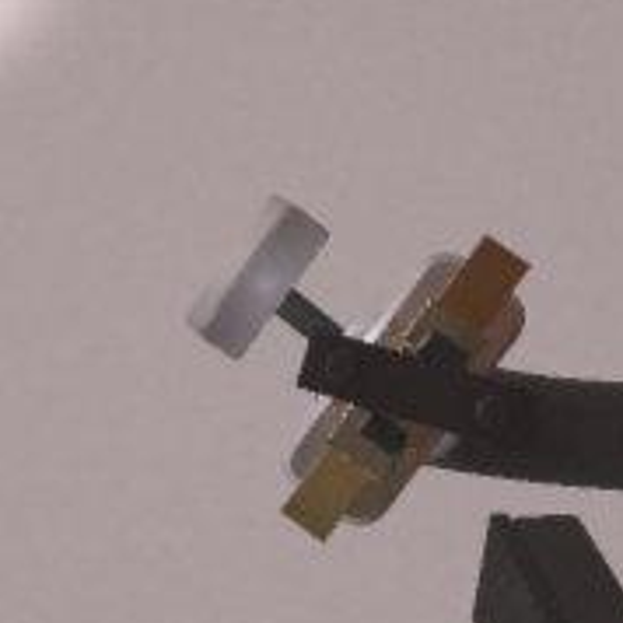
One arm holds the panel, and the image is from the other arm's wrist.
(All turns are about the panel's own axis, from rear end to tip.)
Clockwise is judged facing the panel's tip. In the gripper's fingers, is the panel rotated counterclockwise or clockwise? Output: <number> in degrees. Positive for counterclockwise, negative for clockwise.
19
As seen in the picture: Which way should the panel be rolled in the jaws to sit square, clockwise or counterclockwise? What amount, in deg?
Clockwise, 19°
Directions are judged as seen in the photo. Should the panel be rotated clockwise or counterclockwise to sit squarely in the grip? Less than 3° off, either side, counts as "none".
Clockwise
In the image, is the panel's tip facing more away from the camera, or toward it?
Toward
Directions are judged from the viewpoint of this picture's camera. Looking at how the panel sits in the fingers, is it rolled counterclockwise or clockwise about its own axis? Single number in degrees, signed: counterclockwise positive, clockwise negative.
19
